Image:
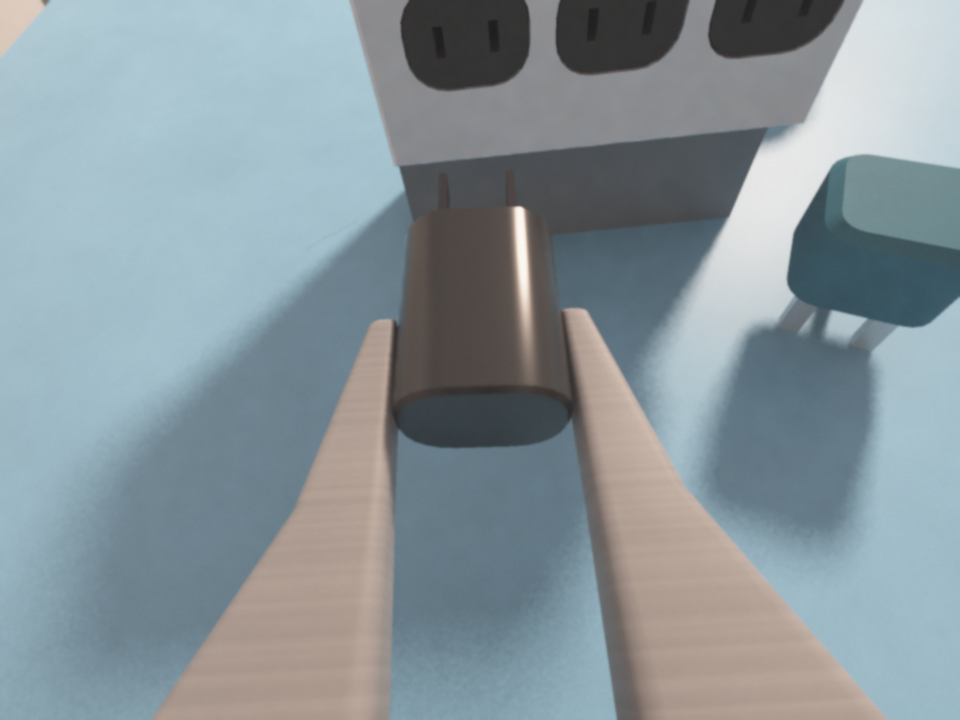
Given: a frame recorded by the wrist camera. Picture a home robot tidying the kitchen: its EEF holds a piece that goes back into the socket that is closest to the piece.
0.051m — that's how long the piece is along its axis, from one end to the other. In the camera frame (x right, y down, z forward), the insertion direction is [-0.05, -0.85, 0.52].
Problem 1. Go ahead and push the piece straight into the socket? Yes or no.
No. Turn the piece 3° counterclockwise, as seen from its rear end. Shift the piece 4.9 mm to the near side. Then guide it straight in.
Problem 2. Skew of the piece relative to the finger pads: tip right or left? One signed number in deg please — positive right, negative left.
2
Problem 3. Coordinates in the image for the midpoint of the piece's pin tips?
(477, 183)
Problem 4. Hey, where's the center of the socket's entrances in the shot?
(466, 39)
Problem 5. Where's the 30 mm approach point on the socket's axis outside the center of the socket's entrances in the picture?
(471, 119)
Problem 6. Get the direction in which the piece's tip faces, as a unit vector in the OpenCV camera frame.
[-0.02, -0.85, 0.52]
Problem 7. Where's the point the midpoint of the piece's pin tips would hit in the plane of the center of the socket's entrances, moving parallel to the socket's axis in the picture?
(468, 61)
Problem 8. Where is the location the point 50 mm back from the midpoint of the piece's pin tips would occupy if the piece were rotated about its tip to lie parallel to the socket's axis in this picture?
(493, 416)
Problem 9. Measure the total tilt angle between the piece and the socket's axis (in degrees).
2°
